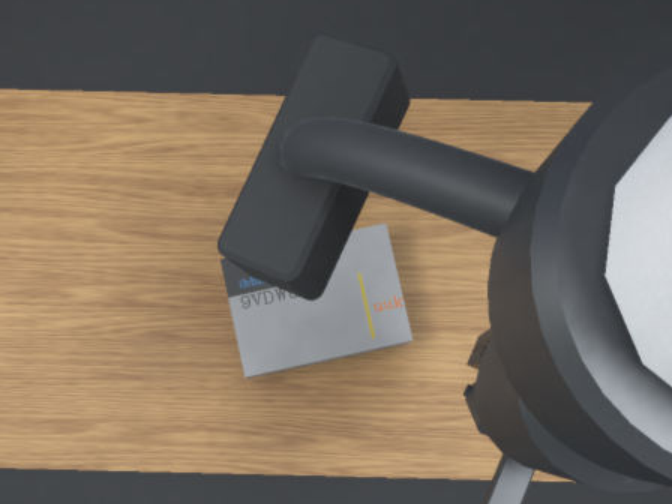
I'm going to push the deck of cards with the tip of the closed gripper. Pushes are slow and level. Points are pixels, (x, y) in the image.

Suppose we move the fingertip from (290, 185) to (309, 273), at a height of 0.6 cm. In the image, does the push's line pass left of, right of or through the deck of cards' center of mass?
Through it

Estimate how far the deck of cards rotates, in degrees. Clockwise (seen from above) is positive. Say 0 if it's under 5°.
0
